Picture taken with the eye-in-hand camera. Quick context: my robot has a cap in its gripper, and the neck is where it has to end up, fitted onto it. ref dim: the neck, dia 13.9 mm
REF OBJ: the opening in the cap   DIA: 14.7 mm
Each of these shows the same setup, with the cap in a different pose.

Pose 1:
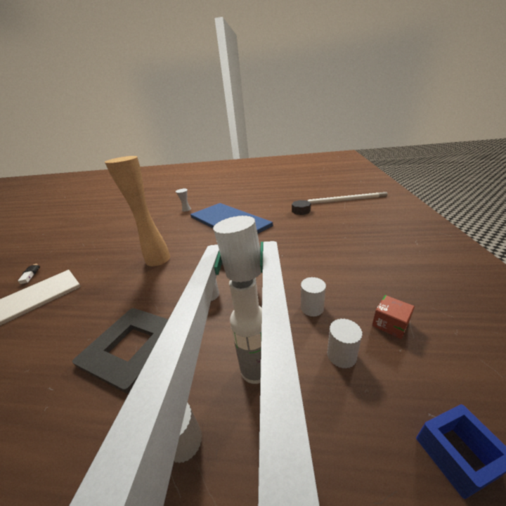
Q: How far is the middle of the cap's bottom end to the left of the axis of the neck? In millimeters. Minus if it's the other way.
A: -1.9
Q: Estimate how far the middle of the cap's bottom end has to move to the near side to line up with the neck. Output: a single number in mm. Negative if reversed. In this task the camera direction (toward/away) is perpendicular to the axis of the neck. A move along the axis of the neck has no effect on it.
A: +1.1
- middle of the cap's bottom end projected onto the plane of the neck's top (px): (246, 279)

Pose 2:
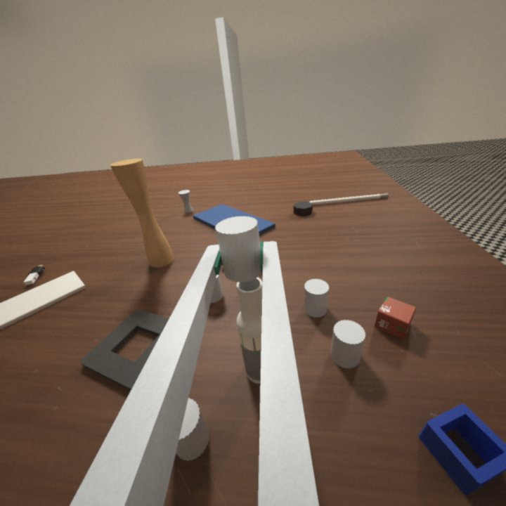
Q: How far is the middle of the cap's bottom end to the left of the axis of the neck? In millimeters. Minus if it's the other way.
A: +2.0
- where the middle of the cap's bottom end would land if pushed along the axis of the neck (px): (245, 284)

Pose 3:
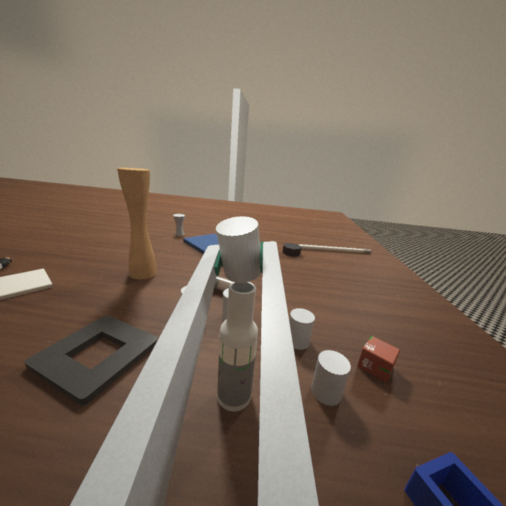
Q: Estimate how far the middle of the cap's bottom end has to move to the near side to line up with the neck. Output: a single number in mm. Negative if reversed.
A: +3.2
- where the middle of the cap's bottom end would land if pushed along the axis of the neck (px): (242, 283)

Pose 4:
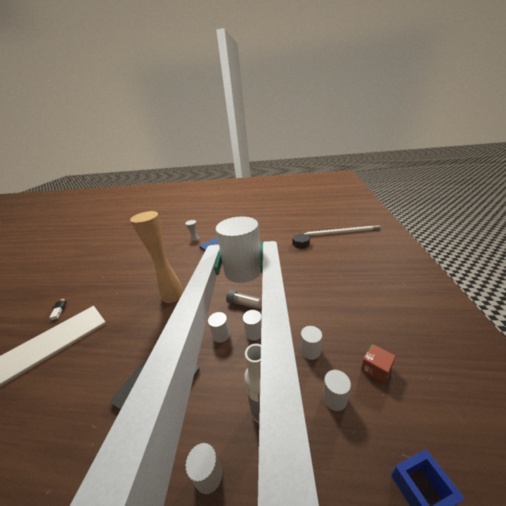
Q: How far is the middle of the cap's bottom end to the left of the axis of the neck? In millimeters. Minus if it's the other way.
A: 0.0
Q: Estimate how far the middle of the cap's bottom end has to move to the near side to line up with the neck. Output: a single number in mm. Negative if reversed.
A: 0.0
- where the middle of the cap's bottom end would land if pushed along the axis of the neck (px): (255, 352)

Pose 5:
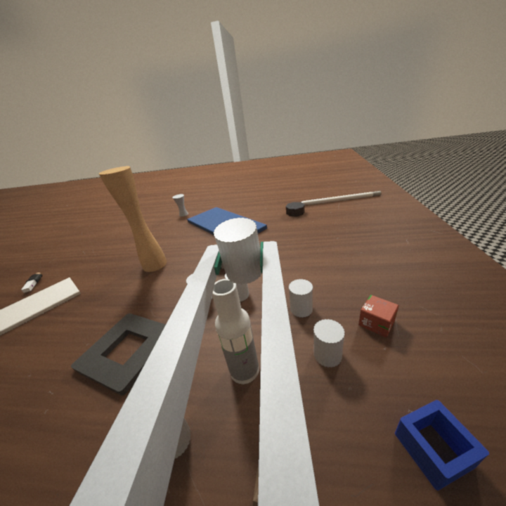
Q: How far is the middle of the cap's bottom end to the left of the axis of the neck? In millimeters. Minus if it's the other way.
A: -12.7
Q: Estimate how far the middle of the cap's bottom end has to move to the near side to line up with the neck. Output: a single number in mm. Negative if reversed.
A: -3.2
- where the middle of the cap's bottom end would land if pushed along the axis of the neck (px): (247, 285)

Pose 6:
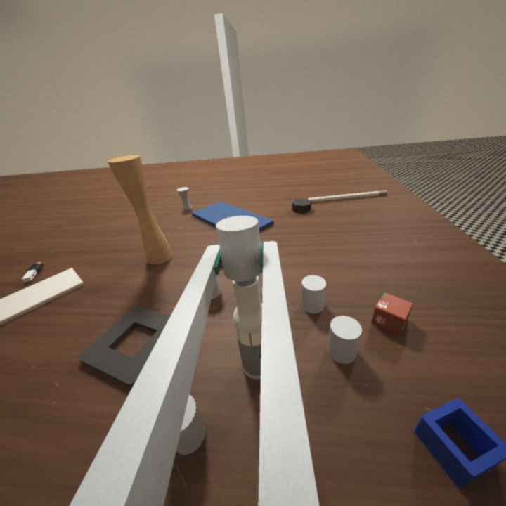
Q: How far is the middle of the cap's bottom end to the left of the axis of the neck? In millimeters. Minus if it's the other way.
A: +0.6
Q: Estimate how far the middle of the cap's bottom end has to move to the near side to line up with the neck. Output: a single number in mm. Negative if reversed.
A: -1.9
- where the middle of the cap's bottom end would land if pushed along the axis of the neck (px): (244, 281)

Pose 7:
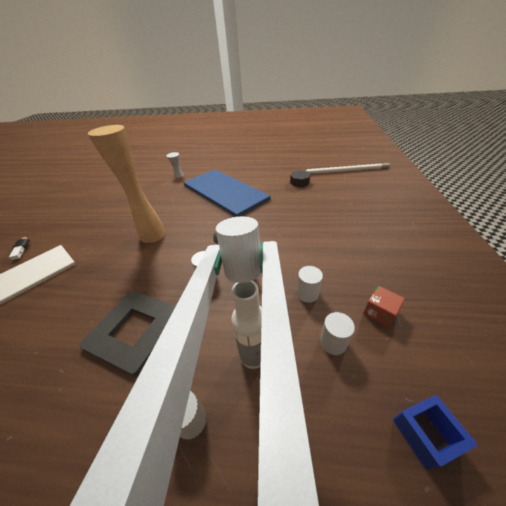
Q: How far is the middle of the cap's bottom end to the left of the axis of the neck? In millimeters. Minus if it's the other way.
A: -0.5
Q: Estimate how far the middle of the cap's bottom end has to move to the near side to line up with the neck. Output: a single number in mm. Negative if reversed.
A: +4.5
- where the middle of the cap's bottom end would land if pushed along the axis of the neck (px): (245, 282)

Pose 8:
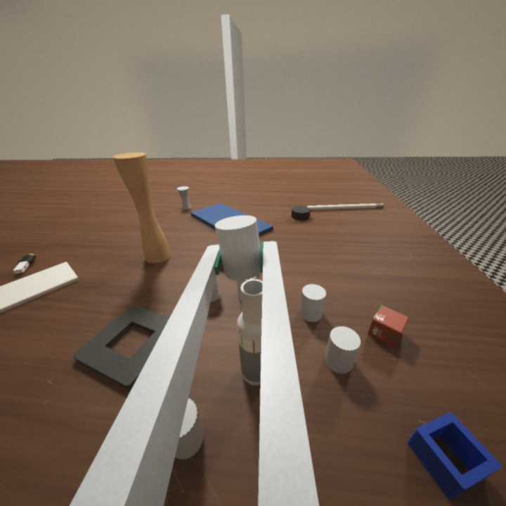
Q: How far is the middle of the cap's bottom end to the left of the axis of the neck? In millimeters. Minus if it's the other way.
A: +4.7
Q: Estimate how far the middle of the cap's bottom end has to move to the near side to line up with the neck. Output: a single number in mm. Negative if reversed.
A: -1.1
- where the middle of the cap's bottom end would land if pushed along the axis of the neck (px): (244, 288)
